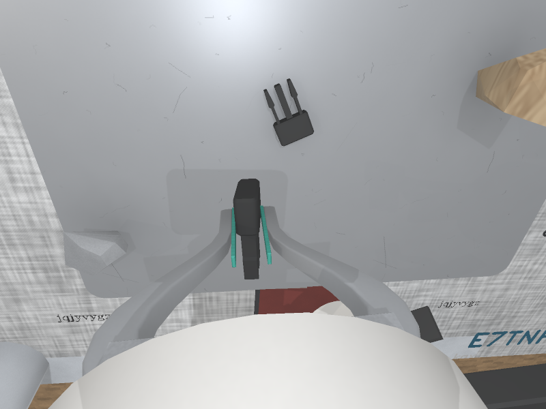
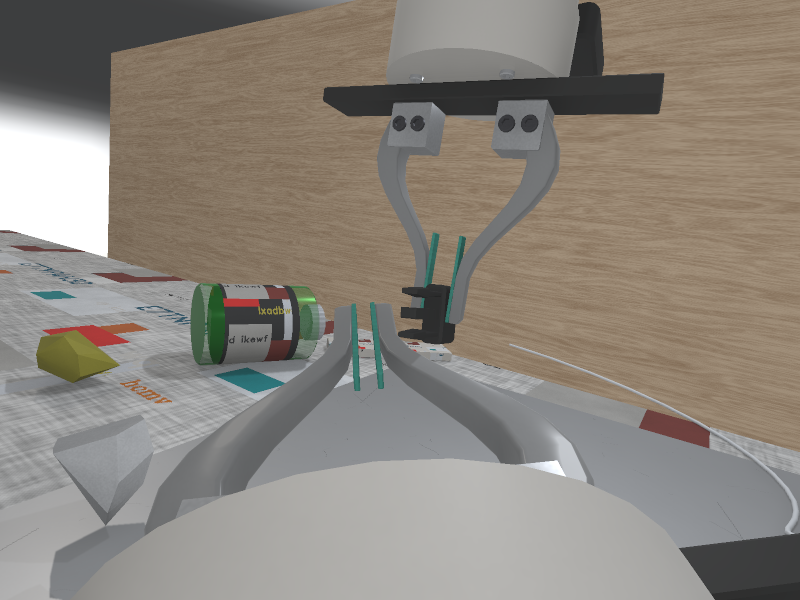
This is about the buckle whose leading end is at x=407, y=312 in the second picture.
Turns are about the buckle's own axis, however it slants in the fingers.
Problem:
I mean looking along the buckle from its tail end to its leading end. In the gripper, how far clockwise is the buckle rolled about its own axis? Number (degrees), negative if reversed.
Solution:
6
